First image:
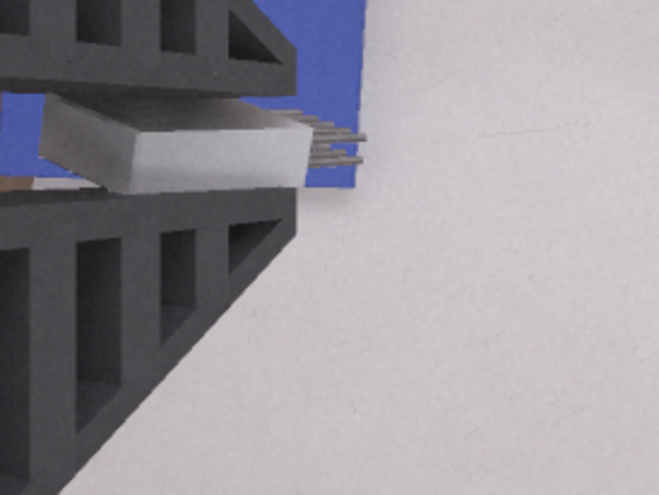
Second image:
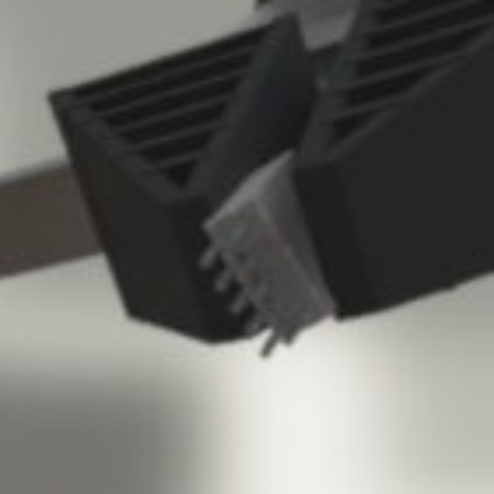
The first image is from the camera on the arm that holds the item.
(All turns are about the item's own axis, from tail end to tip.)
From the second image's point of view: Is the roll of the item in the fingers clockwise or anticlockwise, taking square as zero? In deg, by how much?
16° anticlockwise
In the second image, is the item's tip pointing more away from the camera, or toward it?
toward
